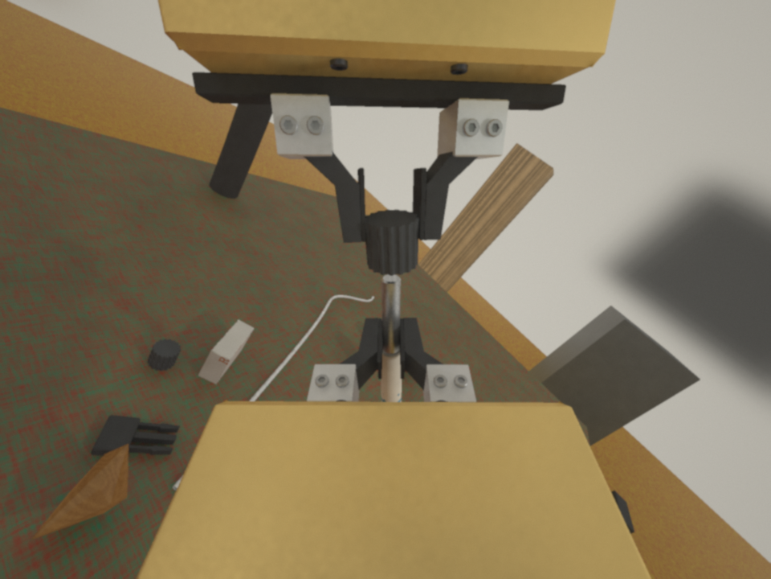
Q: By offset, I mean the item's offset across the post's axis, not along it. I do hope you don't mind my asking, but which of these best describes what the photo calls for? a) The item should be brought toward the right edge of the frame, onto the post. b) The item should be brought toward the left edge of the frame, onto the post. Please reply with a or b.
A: b
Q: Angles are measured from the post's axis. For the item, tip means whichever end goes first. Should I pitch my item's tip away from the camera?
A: No.
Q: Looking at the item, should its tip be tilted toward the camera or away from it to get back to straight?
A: toward
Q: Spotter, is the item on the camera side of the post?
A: Yes
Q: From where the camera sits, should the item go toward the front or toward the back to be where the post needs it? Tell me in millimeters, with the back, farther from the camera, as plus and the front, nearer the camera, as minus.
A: +7.3 mm
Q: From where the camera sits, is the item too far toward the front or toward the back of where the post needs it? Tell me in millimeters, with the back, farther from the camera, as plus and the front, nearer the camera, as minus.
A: -7.3 mm
